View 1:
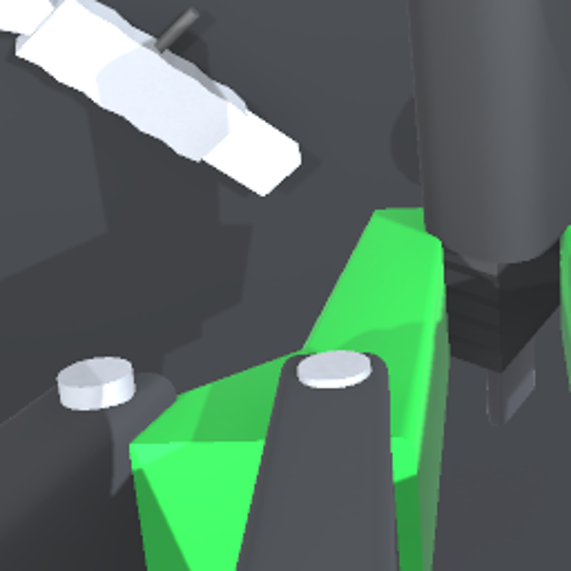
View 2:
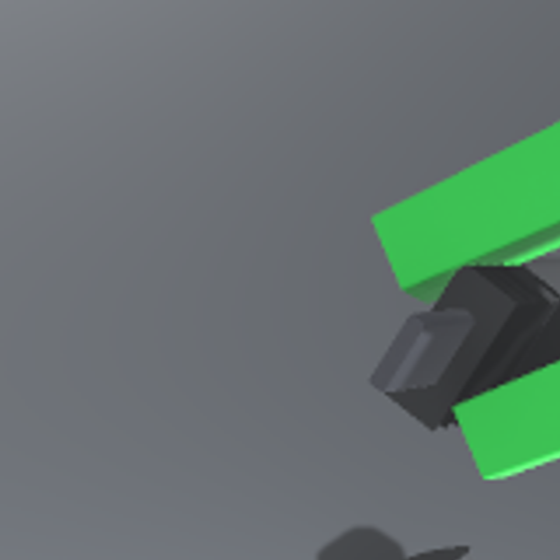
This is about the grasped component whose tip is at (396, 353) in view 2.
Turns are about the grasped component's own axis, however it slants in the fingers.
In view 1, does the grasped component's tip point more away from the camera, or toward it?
Away
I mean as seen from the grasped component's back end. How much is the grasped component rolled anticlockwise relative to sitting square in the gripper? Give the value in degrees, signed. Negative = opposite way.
-30
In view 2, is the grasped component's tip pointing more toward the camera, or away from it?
Toward
